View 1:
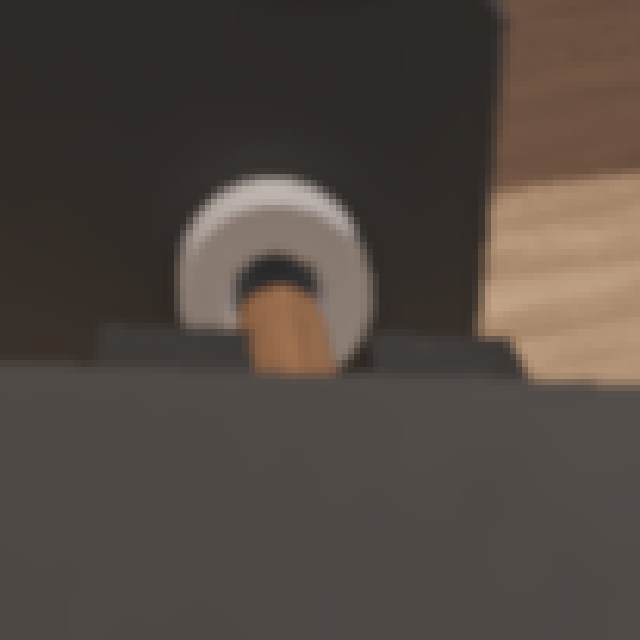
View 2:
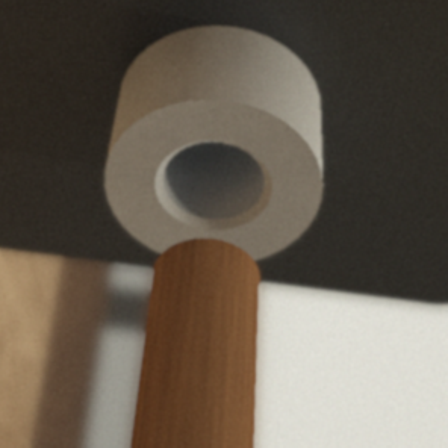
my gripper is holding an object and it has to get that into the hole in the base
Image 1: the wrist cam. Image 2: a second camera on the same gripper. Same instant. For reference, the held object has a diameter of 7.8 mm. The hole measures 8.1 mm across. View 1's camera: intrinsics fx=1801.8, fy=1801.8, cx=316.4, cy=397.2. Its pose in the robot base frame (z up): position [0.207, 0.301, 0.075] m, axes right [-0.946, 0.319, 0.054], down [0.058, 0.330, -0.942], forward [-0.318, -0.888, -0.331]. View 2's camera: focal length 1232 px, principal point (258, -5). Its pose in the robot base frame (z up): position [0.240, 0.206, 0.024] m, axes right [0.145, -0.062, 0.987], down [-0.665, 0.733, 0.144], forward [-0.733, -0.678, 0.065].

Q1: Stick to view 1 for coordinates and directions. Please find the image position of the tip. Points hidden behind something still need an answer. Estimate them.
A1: (279, 327)
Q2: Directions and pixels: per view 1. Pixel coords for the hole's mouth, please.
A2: (276, 297)
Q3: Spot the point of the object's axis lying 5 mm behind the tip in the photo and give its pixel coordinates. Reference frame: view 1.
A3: (282, 345)
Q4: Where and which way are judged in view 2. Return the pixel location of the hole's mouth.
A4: (213, 186)
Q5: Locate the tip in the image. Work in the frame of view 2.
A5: (206, 268)
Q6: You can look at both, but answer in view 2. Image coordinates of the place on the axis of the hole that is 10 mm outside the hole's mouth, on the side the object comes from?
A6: (206, 278)
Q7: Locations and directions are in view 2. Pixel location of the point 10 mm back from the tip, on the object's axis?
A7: (198, 377)
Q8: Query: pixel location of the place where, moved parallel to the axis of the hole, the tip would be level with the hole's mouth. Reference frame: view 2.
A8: (213, 185)
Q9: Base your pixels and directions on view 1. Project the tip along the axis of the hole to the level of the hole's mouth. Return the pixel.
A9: (275, 298)
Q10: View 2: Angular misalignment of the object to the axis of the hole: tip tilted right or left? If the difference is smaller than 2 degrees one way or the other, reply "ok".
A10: ok
